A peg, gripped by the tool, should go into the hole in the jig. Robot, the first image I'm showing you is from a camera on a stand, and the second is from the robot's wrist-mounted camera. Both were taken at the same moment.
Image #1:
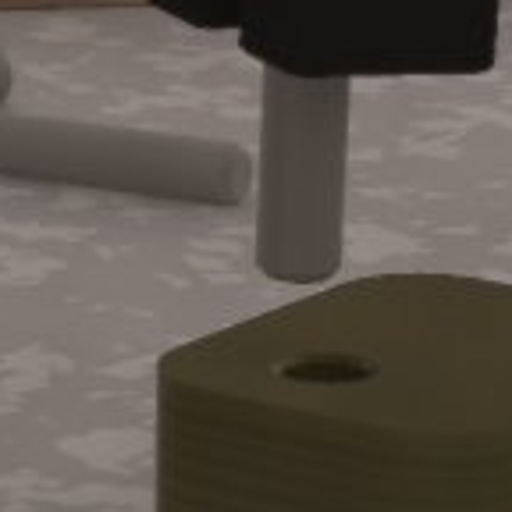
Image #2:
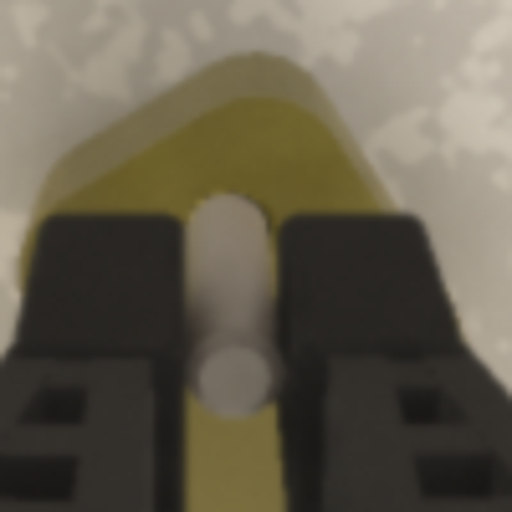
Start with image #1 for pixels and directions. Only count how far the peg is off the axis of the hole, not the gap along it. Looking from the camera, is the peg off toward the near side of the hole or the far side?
Near side
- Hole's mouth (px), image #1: (325, 367)
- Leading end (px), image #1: (297, 276)
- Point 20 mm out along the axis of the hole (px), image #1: (331, 98)
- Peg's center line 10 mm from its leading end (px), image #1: (303, 139)
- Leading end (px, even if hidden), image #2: (227, 228)
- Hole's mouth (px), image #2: (232, 232)
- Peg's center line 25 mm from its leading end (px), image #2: (233, 351)
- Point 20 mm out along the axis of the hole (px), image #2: (235, 314)
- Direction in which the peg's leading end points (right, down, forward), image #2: [0.00, -0.24, 0.97]
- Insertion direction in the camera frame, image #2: [0.01, -0.21, 0.98]
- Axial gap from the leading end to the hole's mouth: 7 mm
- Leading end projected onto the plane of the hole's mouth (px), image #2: (226, 202)
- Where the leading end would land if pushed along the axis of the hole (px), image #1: (295, 373)
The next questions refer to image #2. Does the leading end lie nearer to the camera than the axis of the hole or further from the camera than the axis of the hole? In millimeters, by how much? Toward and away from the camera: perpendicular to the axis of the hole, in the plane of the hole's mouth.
Nearer, 3 mm
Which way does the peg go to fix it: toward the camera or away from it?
Away from the camera, 3 mm.
